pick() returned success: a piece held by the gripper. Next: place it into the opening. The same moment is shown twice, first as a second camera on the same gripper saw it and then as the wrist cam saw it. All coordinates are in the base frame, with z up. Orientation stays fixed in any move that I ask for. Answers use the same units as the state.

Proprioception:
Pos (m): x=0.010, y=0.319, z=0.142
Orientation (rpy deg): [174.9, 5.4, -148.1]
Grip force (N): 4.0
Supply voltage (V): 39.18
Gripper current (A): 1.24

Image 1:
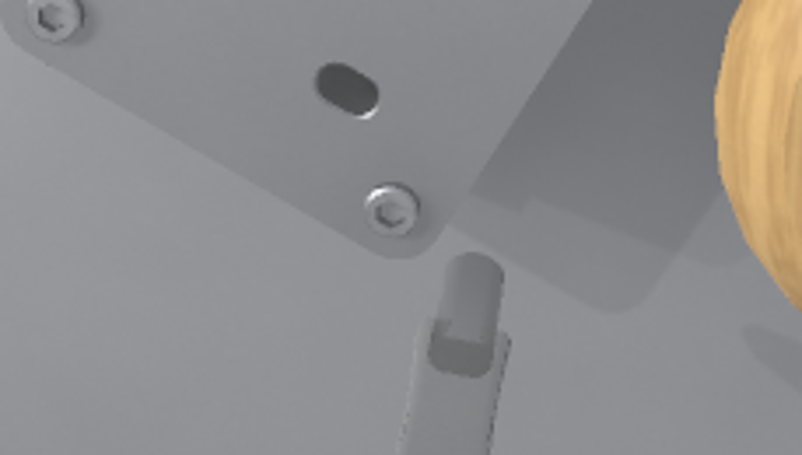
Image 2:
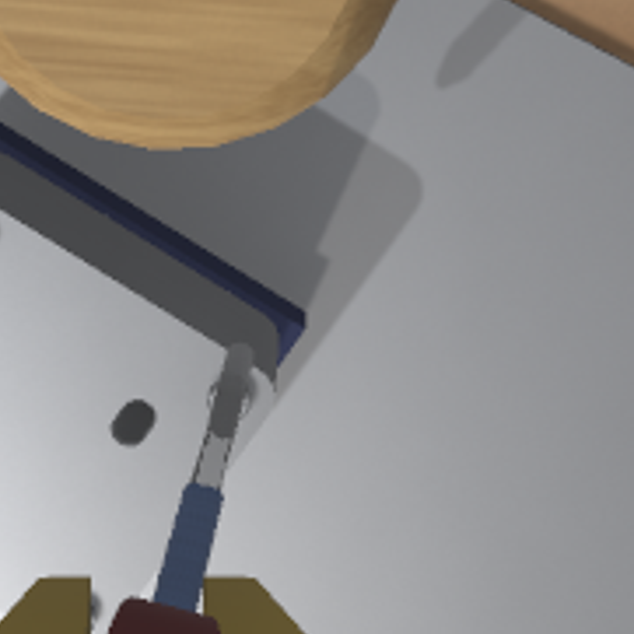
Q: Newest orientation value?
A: [174.9, 5.4, -148.1]
